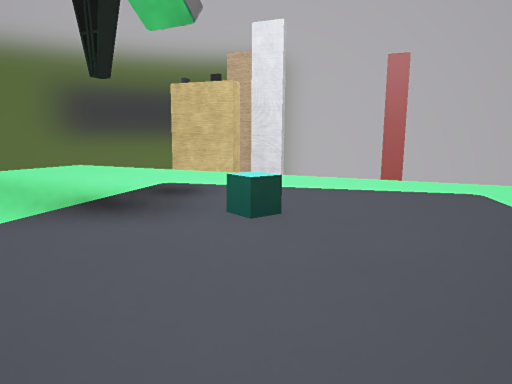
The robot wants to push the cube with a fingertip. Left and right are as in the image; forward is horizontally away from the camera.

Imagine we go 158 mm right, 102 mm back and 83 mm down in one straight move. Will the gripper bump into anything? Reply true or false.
false
